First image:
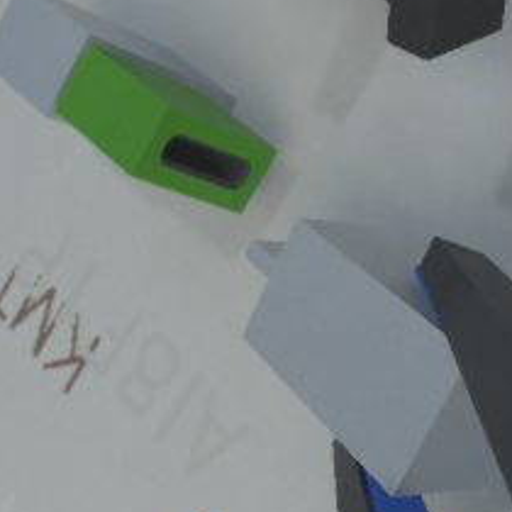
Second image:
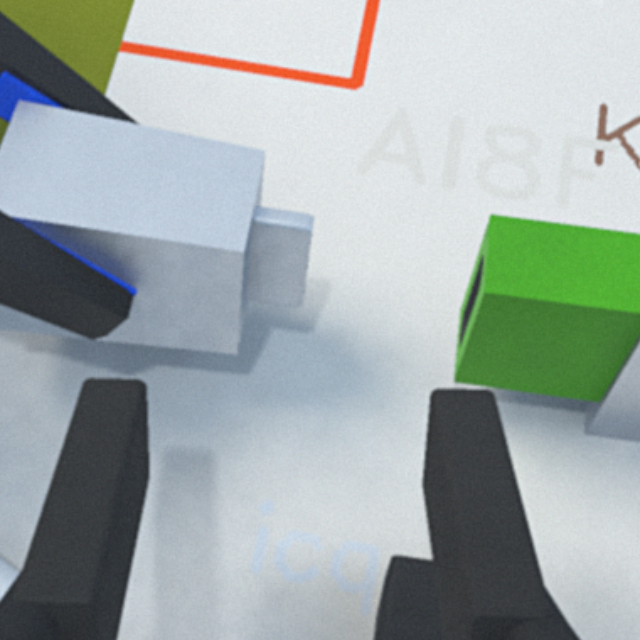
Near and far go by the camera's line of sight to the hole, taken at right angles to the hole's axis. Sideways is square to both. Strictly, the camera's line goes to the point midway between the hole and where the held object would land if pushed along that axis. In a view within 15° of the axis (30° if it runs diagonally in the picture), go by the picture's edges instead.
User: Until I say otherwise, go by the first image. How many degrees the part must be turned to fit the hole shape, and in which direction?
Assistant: 10° clockwise

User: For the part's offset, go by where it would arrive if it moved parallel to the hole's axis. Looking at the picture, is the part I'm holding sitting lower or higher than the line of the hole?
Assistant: lower

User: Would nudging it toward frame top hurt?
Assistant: No
